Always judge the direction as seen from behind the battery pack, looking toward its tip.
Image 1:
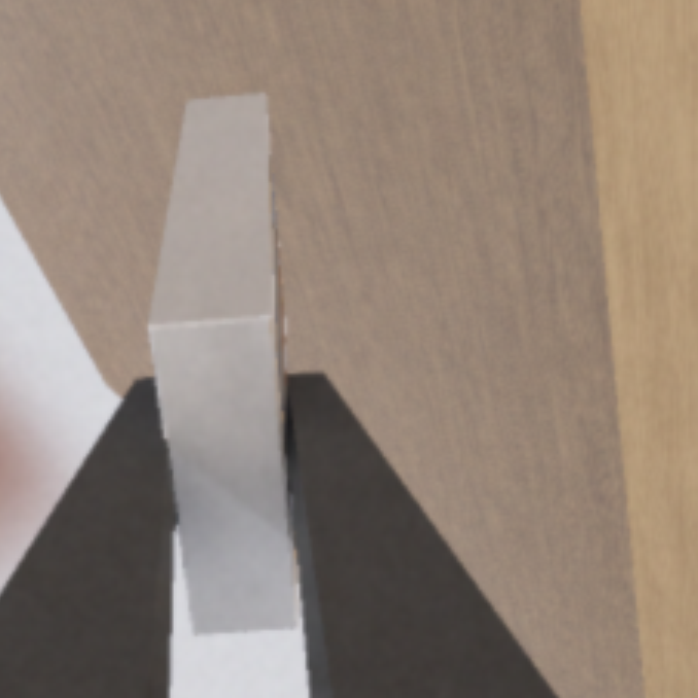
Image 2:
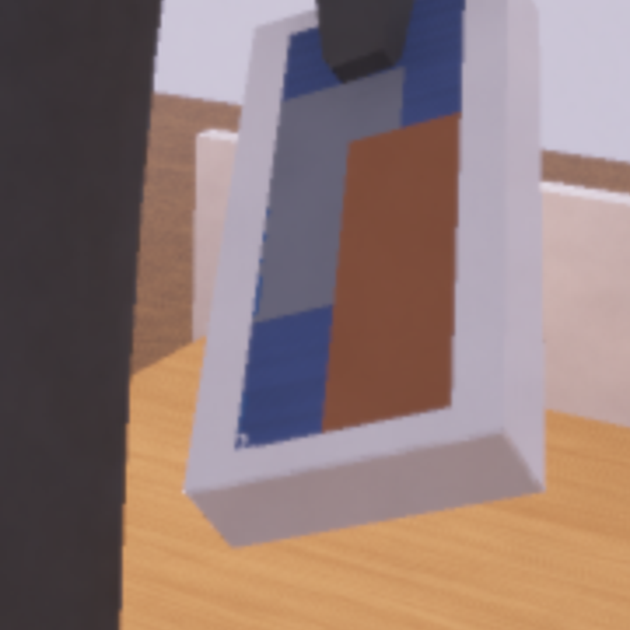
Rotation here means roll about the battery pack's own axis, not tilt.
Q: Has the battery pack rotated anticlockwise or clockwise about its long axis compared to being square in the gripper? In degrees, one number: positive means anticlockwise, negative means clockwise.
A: 4

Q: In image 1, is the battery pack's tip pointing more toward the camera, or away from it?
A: Away
